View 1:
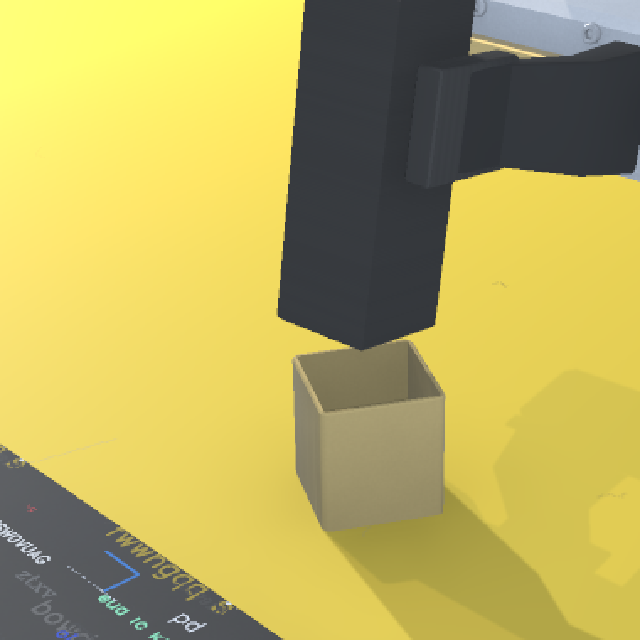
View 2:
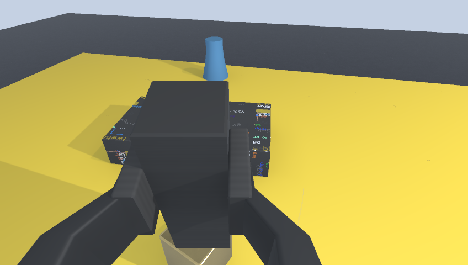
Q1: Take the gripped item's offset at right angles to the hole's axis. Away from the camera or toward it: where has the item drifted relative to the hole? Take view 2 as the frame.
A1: Toward it

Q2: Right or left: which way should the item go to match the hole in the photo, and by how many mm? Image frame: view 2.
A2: Left, 5 mm

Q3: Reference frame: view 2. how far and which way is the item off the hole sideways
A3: 5 mm right

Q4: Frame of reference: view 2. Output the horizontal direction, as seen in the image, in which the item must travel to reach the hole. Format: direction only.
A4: left

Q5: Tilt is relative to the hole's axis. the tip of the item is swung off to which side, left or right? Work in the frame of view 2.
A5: right

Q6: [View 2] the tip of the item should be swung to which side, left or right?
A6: left

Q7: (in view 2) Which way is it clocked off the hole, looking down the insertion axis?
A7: Counterclockwise

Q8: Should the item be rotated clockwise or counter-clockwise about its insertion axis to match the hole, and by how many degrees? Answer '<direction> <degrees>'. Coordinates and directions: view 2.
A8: clockwise 34

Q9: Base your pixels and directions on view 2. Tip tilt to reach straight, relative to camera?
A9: 10° toward the camera.

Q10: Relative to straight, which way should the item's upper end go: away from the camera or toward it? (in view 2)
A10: Its upper end should go away from the camera.

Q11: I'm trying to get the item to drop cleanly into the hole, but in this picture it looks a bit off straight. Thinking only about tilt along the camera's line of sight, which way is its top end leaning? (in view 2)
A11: Toward the camera
